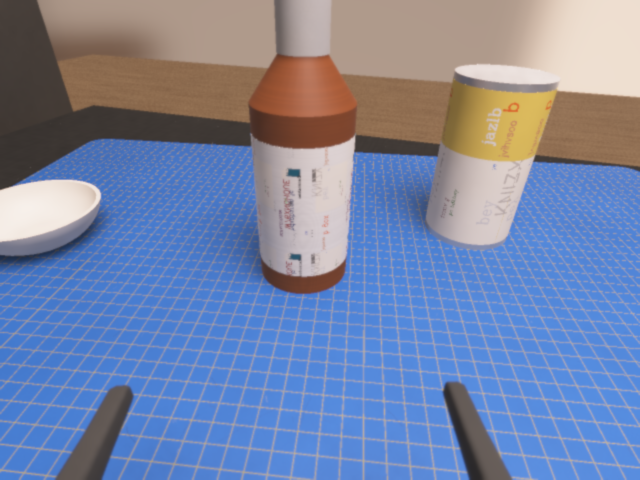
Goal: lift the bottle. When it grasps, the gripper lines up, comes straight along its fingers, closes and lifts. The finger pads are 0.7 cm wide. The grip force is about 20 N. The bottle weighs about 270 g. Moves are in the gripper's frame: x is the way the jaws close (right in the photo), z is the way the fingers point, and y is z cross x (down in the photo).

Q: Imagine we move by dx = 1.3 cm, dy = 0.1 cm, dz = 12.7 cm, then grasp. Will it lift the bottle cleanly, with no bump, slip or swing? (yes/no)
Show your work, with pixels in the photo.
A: Open fingertips: [238, 198] and [401, 198]
Their height above the table: 6.7 cm
Way in: clear.
The fingers overlap it by 0.7 cm from their tips.
They only catch its edge, so the first finger pushes it aside.
Answer: no
